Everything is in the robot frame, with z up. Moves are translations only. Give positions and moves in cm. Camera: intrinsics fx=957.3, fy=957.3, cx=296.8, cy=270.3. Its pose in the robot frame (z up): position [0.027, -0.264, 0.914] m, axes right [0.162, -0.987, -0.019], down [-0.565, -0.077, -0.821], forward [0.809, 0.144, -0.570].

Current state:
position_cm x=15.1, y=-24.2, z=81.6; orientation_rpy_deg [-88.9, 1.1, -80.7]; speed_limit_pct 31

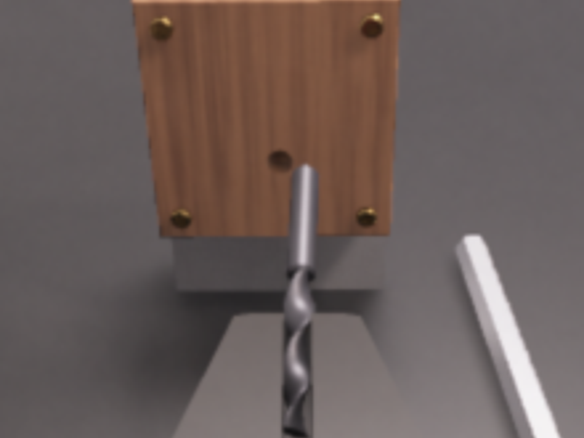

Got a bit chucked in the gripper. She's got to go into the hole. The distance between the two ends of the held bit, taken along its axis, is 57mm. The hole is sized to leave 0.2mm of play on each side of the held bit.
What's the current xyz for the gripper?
x=15.1, y=-24.2, z=81.6

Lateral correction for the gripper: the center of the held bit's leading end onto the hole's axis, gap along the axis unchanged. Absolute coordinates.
x=15.0, y=-23.6, z=80.7
